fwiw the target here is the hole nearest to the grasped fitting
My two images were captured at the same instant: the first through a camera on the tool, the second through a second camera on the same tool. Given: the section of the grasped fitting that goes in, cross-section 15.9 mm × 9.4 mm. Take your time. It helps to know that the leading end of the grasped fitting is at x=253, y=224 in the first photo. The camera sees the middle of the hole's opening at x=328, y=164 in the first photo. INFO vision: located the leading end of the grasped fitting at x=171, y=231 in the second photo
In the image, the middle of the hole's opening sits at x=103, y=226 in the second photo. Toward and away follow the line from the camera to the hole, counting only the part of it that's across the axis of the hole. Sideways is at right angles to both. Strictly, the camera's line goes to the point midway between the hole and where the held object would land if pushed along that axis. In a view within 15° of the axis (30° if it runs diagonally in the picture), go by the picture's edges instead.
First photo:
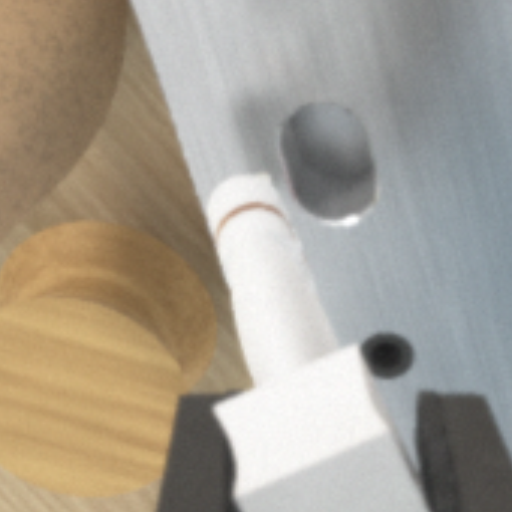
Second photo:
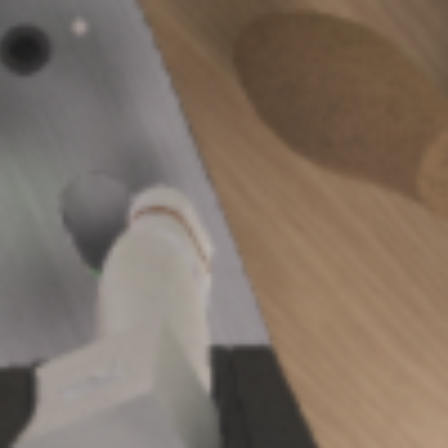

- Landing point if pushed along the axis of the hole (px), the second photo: x=159, y=203

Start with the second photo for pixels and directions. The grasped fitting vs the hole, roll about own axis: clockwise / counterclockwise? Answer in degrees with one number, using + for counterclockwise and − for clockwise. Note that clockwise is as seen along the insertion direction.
+7

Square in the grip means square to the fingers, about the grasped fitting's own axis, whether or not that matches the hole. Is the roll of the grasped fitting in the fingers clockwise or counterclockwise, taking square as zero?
Counterclockwise
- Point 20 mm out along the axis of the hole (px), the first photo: x=322, y=237
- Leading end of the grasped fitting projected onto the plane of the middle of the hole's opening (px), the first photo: x=260, y=180

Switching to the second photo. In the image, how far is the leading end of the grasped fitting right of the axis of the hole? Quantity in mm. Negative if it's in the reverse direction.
+9.7
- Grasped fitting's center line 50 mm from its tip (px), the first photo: x=321, y=443
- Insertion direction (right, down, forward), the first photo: [0.08, -0.51, 0.86]

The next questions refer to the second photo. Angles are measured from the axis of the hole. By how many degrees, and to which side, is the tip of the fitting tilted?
13° to the right

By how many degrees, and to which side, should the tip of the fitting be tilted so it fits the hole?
13° to the left
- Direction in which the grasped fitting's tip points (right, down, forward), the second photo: [0.15, -0.57, 0.81]
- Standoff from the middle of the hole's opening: 12.5 mm
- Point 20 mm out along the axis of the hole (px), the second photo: x=118, y=274

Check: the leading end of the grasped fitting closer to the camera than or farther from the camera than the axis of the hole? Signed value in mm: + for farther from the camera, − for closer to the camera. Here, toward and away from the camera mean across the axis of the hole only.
-0.4
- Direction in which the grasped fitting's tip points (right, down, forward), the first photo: [-0.14, -0.48, 0.86]

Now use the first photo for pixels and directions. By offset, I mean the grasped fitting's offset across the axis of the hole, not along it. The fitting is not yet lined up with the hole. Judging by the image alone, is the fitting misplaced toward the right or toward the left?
Toward the left

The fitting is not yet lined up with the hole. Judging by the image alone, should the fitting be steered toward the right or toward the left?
Toward the right

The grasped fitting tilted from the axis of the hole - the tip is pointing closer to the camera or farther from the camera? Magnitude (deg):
Farther, 3°

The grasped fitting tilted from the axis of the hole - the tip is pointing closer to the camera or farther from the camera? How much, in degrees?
Farther, 3°
